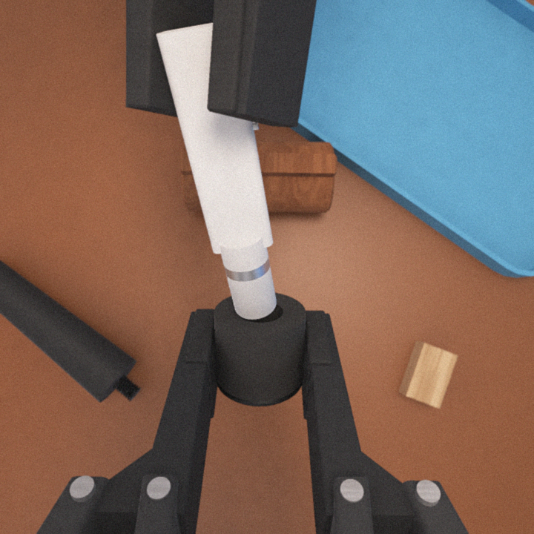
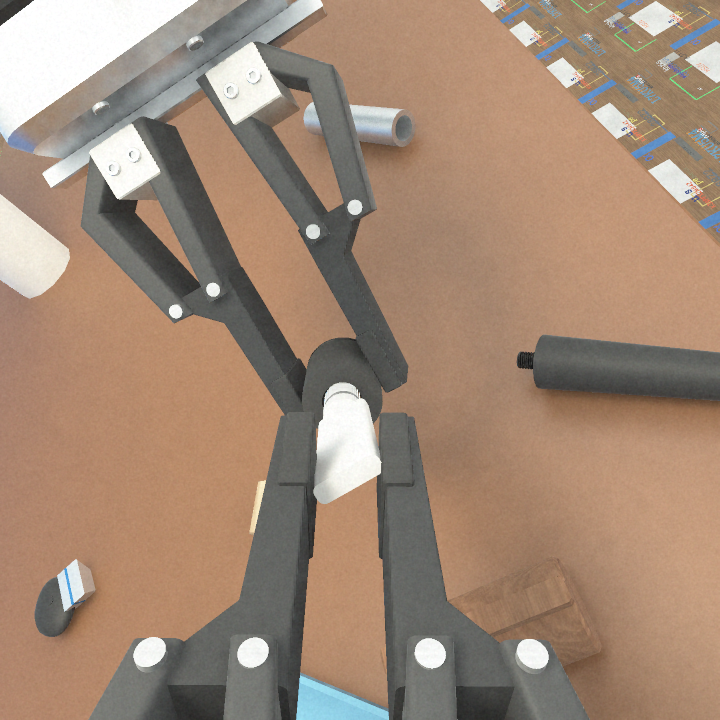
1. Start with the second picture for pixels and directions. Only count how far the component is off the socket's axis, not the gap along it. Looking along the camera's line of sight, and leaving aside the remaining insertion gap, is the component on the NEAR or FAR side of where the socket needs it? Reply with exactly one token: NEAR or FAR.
NEAR

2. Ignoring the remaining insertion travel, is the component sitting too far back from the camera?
No.

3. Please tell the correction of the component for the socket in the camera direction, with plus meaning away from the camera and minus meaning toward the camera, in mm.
+2 mm

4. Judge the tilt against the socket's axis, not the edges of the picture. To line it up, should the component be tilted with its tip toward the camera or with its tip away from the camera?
Tilt it 15° with its tip toward the camera.

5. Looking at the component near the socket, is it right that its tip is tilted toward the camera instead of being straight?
No

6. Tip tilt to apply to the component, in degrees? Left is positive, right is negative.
-2°
